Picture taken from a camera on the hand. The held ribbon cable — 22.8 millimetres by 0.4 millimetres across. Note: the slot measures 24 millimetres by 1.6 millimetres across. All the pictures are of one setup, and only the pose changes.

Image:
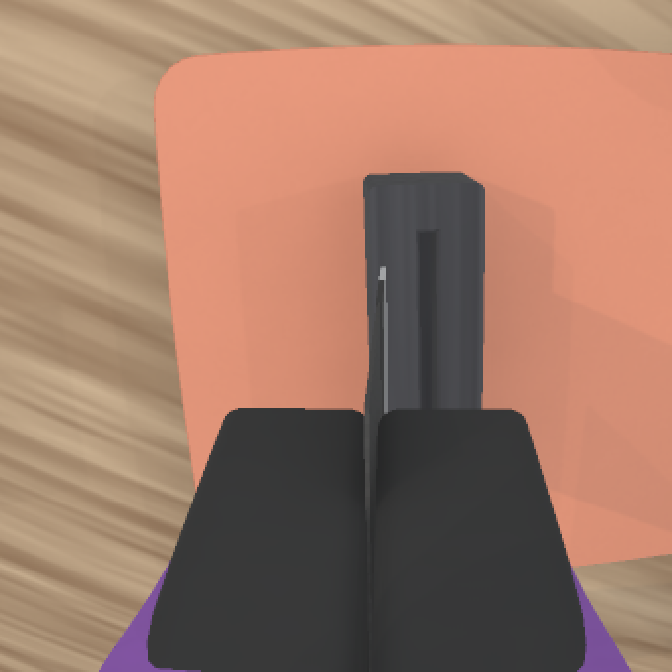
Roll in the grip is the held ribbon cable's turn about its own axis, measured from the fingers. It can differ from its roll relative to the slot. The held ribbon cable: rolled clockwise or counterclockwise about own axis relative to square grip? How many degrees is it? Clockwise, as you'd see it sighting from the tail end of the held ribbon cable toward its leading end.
counterclockwise, 0.2°
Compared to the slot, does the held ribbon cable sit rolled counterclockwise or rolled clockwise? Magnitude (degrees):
clockwise, 1.3°
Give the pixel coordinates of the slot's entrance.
(429, 356)
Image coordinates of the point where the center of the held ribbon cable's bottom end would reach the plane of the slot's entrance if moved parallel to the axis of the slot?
(374, 361)

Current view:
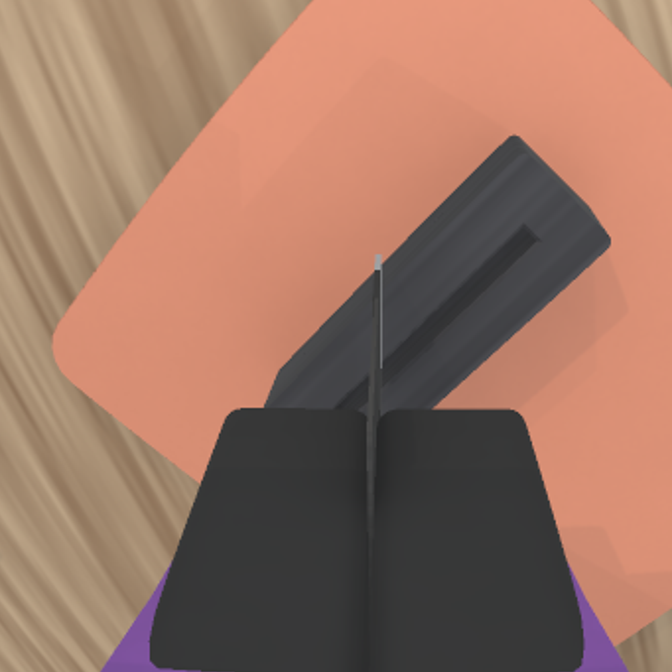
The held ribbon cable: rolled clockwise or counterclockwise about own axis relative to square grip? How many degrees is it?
0.0°
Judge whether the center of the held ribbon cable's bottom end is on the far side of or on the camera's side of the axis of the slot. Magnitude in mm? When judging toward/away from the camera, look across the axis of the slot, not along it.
far side, 4 mm
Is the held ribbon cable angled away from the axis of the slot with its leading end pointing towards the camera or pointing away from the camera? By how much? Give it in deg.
away, 1.6°
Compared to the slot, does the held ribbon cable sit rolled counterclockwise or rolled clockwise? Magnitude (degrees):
counterclockwise, 42.4°
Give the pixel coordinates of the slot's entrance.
(425, 335)
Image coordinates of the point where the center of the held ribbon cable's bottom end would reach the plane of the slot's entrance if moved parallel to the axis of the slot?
(380, 376)

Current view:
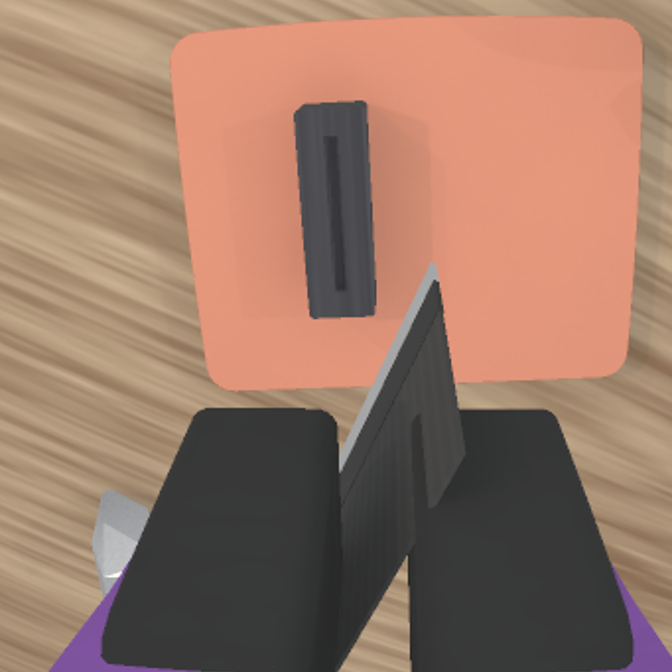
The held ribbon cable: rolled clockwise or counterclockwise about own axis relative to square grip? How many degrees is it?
clockwise, 23.4°
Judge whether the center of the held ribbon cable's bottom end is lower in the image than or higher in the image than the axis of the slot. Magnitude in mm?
0 mm
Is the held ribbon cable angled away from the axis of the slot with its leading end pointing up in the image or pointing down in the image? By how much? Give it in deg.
up, 0.6°
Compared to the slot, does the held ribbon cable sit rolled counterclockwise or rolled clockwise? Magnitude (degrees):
clockwise, 25.9°
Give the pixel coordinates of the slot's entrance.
(335, 216)
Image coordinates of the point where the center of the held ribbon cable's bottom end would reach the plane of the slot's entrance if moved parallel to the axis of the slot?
(382, 215)

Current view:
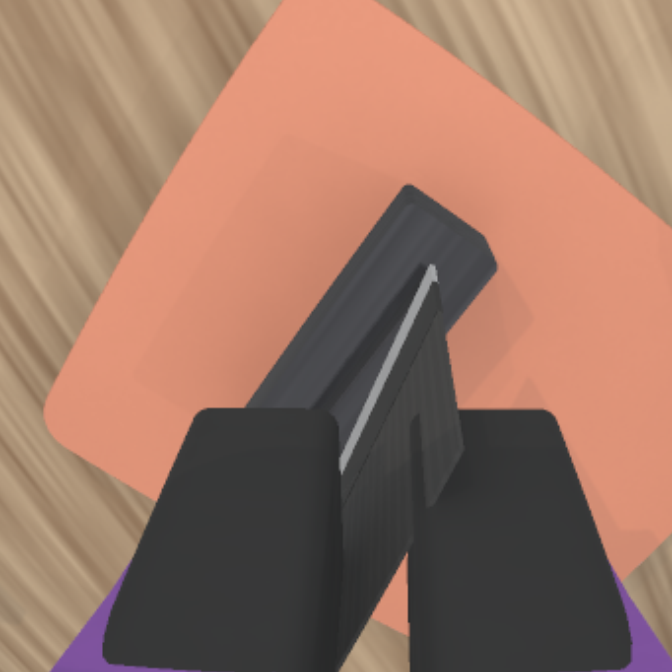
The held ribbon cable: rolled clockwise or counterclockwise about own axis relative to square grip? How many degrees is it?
clockwise, 22.9°
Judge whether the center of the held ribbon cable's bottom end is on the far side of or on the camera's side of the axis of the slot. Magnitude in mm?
camera's side, 3 mm
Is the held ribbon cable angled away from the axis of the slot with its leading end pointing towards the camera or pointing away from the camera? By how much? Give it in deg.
0.0°
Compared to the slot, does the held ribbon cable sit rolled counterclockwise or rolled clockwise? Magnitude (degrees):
counterclockwise, 12.5°
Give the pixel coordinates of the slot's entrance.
(354, 367)
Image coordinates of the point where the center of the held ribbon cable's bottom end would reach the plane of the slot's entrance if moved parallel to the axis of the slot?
(377, 336)

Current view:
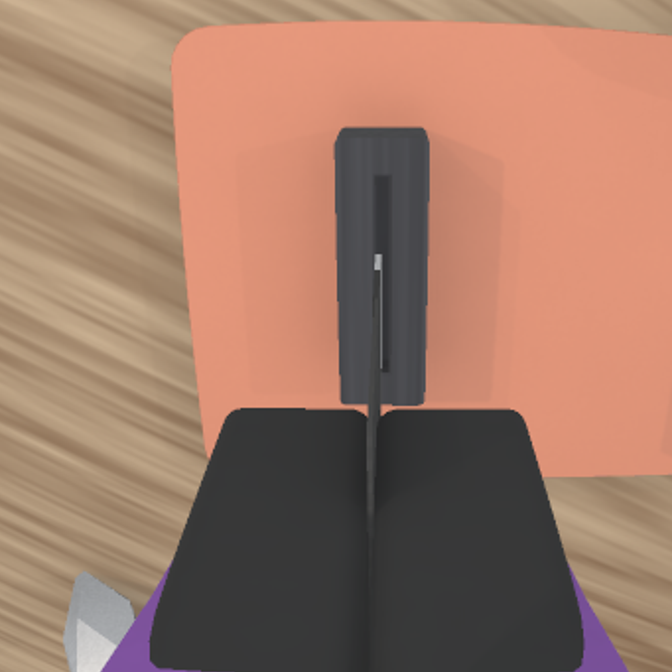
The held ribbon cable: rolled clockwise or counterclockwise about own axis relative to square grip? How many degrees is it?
0.0°
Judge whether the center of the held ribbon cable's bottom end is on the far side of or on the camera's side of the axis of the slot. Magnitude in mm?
0 mm
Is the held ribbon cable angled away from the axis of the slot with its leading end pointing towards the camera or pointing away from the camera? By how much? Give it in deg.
0.0°
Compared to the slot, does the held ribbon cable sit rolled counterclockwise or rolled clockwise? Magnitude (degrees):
0.0°
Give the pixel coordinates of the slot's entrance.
(382, 279)
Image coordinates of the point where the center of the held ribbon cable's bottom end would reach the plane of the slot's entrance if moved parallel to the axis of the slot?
(382, 279)
